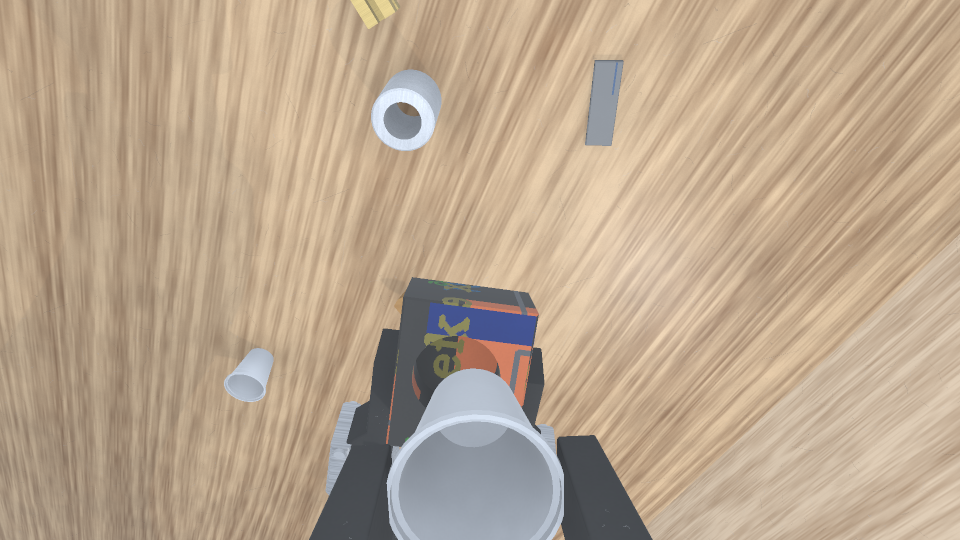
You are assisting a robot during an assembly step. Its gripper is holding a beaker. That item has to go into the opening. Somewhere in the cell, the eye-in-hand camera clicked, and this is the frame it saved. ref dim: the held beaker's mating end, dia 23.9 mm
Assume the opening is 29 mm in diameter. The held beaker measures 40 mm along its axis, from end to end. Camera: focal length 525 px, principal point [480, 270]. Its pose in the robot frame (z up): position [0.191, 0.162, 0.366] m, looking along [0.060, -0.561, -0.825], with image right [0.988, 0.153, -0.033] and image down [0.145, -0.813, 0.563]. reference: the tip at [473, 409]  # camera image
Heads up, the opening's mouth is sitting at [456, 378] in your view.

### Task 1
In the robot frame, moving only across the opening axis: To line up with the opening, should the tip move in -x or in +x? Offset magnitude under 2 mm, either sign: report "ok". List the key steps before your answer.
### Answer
Move right ≈ -5.0 mm, along [0.99, 0.14, -0.06]
Move away from the camera ≈ 2.0 mm, along [0.15, -0.91, 0.39]
x: -5.0 × 0.99 + 2.0 × 0.15 = -4.6 mm
=> -x

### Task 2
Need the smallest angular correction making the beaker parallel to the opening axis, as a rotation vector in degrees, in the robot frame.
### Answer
[0, 0, 0]

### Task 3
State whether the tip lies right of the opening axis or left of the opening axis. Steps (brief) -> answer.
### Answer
Tip at [473, 409], opening at [456, 378]
Gap along the axis ≈ 26.1 mm
Pushed straight in, it lands at [471, 372]
Its miss has a component of 15.5 px right
Scale that way ≈ 3.07 px/mm
Offset = 15.5 / 3.07 = 5.0 mm
=> right

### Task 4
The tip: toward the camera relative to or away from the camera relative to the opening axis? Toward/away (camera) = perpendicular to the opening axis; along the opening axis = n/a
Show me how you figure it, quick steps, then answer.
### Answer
Tip at [473, 409], opening at [456, 378]
Gap along the axis ≈ 26.1 mm
Pushed straight in, it lands at [471, 372]
Its miss has a component of 5.7 px toward the camera
Scale that way ≈ 2.88 px/mm
Offset = 5.7 / 2.88 = 2.0 mm
=> toward

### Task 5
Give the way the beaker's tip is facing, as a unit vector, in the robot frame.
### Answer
[0.00, -0.40, -0.92]

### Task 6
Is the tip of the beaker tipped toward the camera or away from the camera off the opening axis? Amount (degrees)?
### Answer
0°

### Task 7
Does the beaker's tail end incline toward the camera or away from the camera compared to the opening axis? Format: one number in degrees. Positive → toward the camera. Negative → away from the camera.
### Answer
0

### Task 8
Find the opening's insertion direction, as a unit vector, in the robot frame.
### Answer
[0.00, -0.39, -0.92]
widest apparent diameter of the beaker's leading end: 86 px
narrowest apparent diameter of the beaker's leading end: 79 px
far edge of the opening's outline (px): [456, 419]
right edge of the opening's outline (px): [500, 378]
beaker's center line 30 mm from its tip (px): [475, 471]
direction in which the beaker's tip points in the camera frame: [-0.03, -0.20, 0.98]
